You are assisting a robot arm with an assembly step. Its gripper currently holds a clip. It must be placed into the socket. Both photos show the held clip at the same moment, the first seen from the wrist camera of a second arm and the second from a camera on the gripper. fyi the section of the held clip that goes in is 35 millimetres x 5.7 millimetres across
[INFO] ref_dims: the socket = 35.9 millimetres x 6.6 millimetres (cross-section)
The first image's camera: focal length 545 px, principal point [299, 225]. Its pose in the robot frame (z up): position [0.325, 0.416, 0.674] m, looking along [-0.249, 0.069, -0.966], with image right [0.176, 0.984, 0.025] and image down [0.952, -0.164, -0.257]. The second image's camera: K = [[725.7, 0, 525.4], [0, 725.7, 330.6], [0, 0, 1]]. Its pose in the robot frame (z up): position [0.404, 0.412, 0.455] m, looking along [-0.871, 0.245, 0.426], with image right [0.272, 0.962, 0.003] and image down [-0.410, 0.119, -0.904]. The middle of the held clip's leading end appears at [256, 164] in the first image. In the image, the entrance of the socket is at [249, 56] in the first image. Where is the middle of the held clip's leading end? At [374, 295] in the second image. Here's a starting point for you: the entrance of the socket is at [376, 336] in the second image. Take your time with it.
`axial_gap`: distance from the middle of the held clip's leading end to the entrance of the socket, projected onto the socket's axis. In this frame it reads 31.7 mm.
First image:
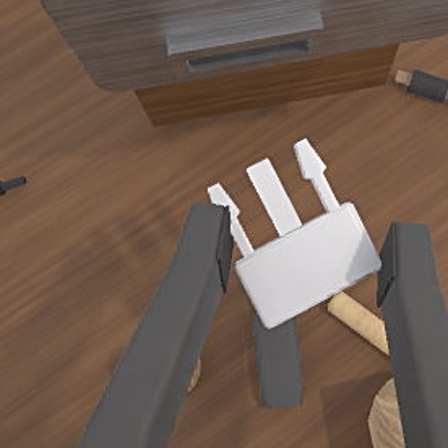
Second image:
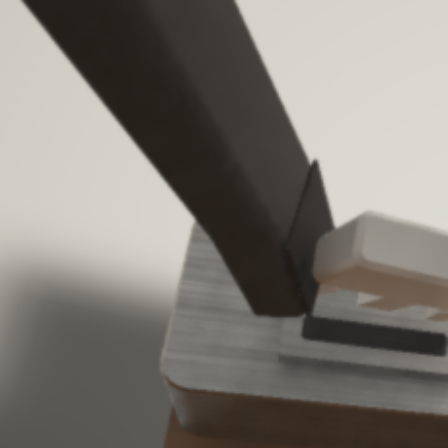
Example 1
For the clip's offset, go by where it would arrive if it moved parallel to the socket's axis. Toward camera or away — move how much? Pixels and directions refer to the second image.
5.7 mm away from the camera.
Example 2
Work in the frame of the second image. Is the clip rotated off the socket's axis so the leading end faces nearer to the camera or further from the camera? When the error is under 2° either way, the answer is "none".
Further
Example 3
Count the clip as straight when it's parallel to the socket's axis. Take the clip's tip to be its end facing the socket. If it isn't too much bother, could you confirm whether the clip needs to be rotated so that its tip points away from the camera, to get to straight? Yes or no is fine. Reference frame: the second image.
No
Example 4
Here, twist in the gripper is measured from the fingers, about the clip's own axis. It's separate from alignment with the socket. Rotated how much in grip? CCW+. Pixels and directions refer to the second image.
-7°
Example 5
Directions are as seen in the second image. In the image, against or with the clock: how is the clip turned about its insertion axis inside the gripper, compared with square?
with the clock
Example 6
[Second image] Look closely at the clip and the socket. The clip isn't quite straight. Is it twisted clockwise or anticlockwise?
anticlockwise
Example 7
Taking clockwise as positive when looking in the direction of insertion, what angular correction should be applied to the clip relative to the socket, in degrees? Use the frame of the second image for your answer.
2°
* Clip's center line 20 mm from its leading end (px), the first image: [288, 225]
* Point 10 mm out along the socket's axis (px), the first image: [255, 86]
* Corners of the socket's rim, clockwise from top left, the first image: [186, 60], [308, 39], [308, 52], [190, 72]
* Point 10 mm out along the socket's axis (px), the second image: [382, 319]
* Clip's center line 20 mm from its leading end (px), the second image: [414, 283]
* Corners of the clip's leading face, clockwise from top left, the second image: [300, 265], [443, 296], [440, 322], [296, 293]
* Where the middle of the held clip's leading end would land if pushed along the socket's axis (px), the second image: [358, 353]
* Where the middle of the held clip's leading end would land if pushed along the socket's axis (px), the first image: [237, 67]
